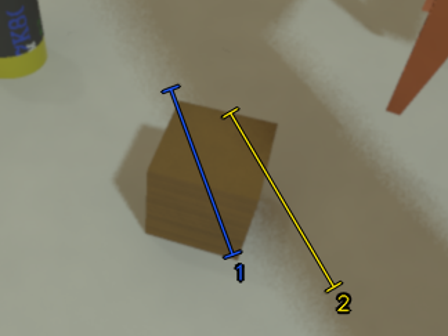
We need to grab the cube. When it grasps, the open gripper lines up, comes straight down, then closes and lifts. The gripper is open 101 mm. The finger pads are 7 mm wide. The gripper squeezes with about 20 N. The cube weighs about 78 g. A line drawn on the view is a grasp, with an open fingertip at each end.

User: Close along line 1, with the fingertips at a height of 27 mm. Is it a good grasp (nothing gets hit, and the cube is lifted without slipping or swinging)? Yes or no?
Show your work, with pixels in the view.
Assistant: Open fingertips: (170, 89) and (232, 254)
Way in: clear.
The fingers overlap it by 17 mm from their tips.
Width at the pads: 54 mm
Once gripped, the pads press on it about 25° from head-on.
Weight: about 78 g
Center of mass: (208, 181), 4 mm horizontally from the middle of where it's gripped
The pads can hold that.
Answer: Yes
